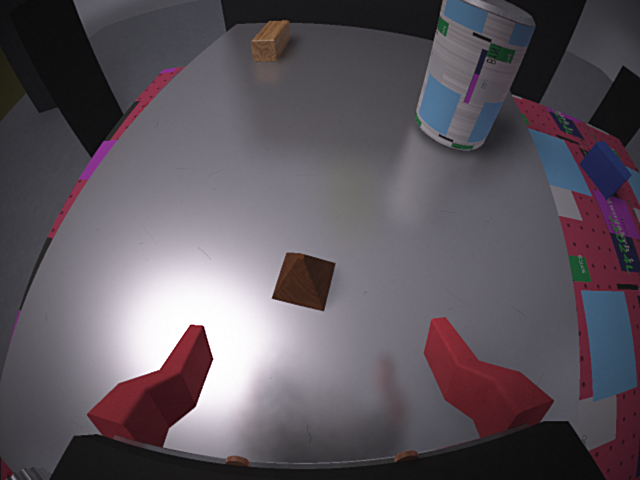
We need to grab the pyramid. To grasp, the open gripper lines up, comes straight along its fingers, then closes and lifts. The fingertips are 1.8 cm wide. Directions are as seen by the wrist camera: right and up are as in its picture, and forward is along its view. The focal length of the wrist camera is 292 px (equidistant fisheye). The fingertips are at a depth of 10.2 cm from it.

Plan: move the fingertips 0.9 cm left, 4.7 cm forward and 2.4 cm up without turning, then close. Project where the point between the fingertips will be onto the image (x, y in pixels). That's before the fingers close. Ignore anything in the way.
(300, 268)

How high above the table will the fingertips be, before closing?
1.4 cm

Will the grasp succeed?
Yes

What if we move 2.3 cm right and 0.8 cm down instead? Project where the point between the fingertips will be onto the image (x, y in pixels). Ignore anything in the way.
(379, 363)

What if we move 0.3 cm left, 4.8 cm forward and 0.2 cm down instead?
(312, 316)
